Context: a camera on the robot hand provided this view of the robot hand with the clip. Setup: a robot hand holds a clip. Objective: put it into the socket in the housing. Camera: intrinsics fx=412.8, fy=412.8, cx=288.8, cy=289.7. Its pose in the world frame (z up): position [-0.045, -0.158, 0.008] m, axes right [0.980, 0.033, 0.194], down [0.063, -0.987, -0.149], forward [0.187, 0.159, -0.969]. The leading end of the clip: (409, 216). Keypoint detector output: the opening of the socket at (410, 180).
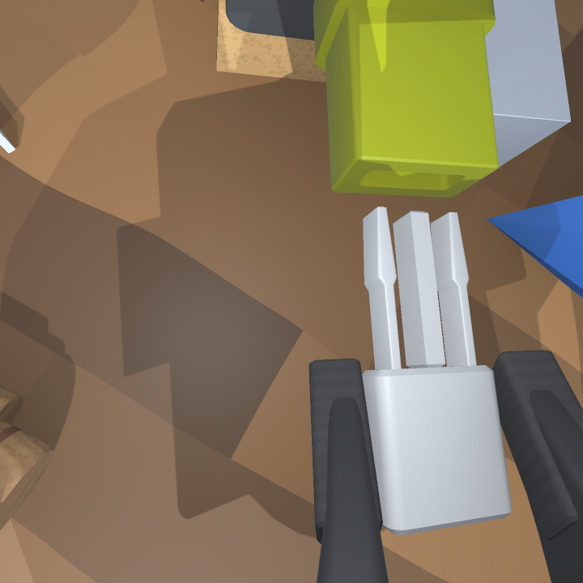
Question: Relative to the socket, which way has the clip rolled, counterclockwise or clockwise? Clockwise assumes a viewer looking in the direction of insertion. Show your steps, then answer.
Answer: Across its tip, its midline runs from (369, 213) to (447, 218)
Matched to the socket, that would run from (368, 214) to (449, 217)
So it's rolled about 5° clockwise
So: clockwise
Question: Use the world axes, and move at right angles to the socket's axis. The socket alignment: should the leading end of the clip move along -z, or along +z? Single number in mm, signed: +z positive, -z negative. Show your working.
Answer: Move right ≈ 0.6 mm, along [0.87, 0.06, 0.48]
Move to the far side ≈ 0.8 mm, along [0.48, 0.03, -0.88]
z: 0.6 × 0.48 + 0.8 × -0.88 = -0.4 mm
So: -0.4
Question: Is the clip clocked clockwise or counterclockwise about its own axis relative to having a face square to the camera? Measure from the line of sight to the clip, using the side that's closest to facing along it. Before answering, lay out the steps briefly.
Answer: Across its tip, its midline runs from (369, 213) to (447, 218)
Square to the camera, that would run from (365, 222) to (456, 209)
So it's rolled about 34° clockwise
So: clockwise
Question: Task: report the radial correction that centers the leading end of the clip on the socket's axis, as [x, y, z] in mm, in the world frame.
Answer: [0.9, 0.1, -0.3]
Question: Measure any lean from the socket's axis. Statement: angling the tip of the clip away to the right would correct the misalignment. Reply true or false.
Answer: true
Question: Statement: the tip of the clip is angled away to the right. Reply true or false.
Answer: false
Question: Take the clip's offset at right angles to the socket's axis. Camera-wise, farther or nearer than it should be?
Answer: Nearer
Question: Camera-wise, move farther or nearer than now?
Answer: Farther
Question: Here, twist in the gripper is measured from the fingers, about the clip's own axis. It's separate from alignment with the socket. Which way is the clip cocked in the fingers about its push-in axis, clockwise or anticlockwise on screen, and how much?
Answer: clockwise, 19°
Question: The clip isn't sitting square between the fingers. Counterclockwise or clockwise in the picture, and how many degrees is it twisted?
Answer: Clockwise, 19°
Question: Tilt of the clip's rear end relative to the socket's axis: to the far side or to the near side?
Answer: near side
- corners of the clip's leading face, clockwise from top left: (362, 219), (377, 206), (458, 212), (437, 224)
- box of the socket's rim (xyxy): [356, 169, 468, 190]
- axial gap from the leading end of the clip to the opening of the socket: 6.9 mm
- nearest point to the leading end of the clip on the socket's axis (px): (413, 216)
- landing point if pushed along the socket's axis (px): (407, 179)
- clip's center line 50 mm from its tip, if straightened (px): (431, 512)
